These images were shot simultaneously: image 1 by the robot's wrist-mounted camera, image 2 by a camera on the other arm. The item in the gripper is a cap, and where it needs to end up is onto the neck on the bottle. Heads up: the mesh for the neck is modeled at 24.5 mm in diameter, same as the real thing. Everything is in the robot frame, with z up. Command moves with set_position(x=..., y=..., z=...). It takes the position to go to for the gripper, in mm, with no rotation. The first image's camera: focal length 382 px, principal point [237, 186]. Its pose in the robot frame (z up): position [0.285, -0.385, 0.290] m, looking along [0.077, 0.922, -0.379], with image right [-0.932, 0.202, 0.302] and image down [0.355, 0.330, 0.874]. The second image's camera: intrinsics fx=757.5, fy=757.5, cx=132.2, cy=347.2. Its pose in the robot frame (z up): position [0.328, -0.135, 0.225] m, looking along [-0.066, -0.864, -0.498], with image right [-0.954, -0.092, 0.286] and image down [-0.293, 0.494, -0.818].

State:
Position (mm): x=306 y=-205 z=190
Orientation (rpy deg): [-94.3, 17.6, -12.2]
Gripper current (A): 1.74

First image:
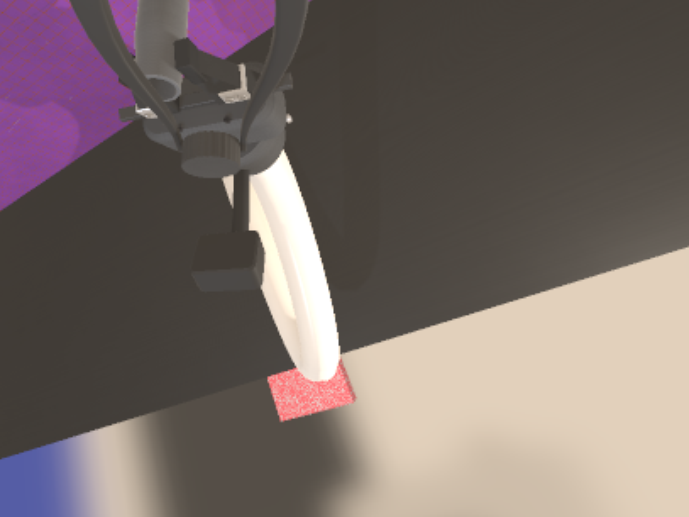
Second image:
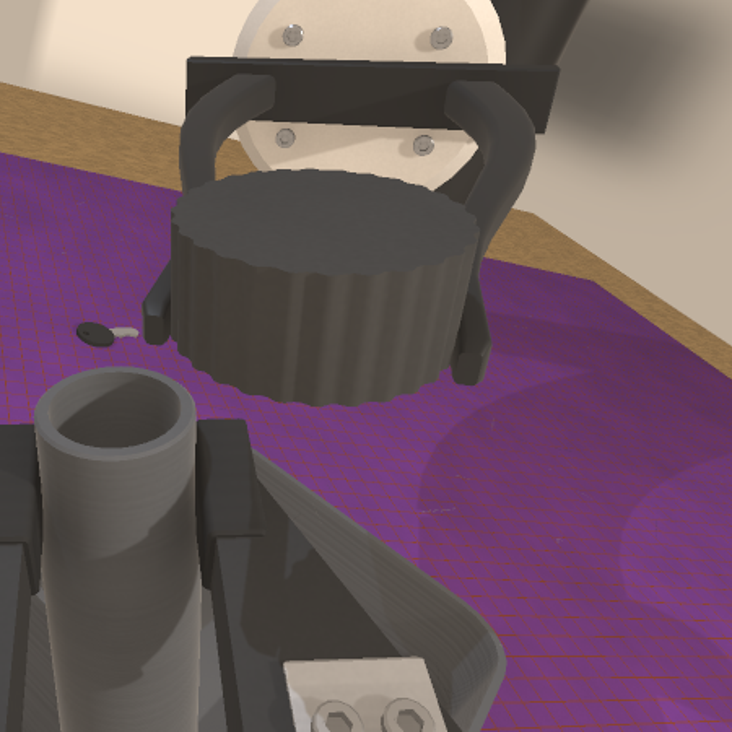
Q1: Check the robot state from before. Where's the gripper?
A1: x=306 y=-205 z=190
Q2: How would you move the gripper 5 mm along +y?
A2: set_position(x=306, y=-200, z=190)
